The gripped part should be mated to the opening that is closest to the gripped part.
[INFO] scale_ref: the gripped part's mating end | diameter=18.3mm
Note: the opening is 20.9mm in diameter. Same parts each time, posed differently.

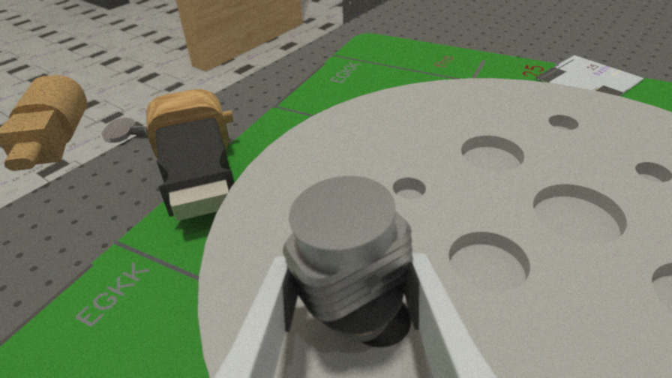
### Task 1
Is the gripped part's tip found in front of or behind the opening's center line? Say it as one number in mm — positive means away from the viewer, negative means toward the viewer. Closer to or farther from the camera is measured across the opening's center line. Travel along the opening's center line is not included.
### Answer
-1.0
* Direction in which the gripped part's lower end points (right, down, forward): [0.14, 0.76, 0.64]
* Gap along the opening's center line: 1.0 mm

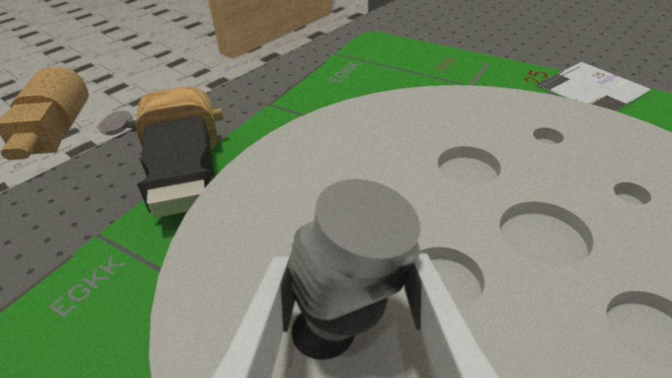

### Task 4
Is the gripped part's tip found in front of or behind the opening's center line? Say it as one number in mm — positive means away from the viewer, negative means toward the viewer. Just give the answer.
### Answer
1.4
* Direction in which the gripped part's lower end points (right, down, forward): [-0.20, 0.72, 0.67]
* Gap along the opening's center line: 5.2 mm

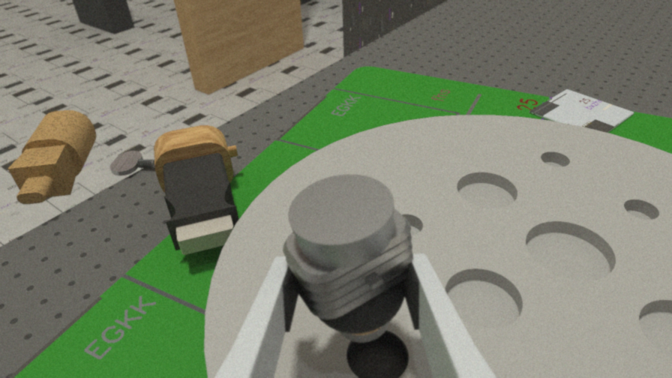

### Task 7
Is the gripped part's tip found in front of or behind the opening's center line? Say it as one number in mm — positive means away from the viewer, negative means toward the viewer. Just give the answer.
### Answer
1.9
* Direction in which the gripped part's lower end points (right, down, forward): [0.15, 0.78, 0.61]
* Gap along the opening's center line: 17.1 mm
